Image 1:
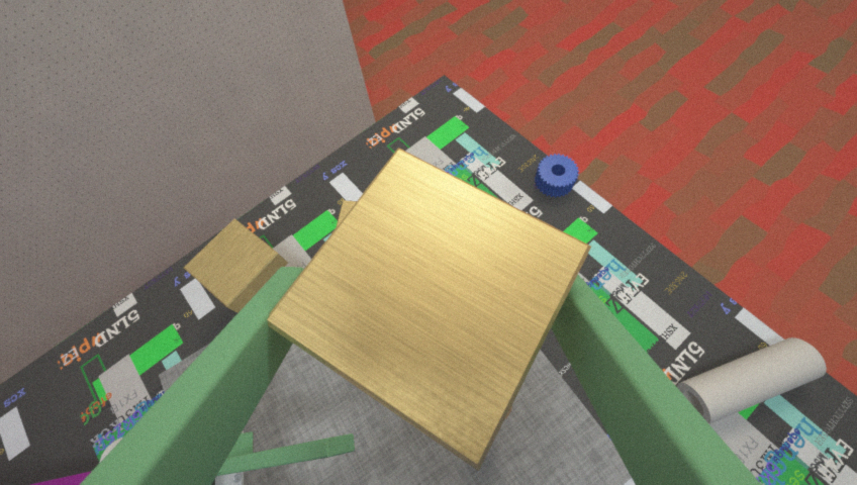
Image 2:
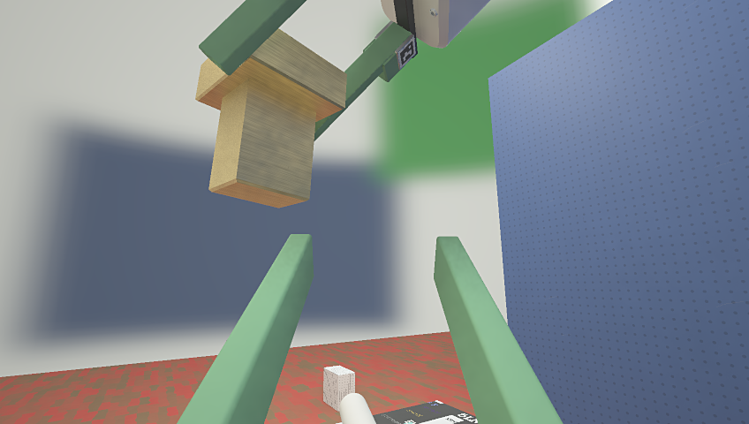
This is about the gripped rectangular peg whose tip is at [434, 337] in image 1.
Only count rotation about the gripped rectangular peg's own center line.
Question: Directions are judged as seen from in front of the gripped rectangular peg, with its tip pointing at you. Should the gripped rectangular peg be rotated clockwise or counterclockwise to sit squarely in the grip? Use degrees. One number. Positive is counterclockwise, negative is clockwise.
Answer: -31
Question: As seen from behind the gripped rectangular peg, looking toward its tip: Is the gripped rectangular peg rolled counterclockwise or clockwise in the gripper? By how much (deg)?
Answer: 31 degrees clockwise
